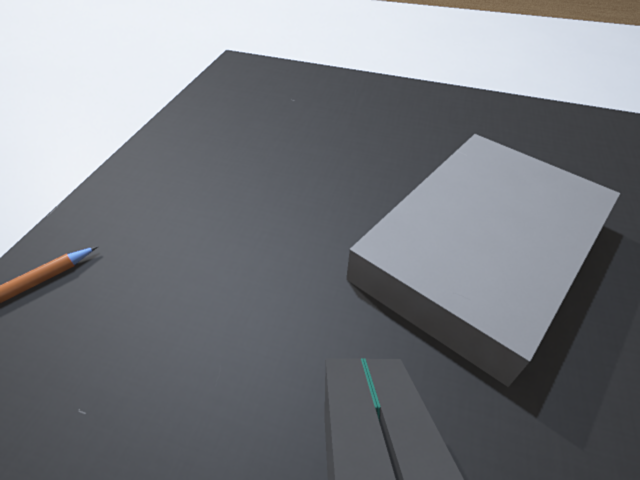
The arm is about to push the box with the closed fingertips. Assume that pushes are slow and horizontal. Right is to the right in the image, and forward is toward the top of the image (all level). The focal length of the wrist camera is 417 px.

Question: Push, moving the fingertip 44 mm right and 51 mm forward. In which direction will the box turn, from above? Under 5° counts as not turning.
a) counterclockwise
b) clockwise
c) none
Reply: c
